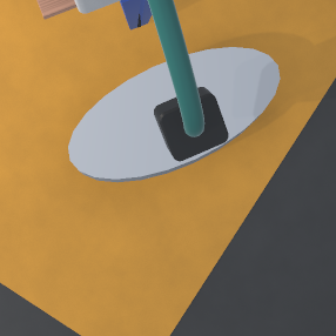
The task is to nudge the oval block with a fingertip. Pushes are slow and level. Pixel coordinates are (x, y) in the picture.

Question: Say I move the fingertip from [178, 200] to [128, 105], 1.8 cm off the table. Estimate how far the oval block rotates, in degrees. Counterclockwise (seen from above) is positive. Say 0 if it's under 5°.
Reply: -36
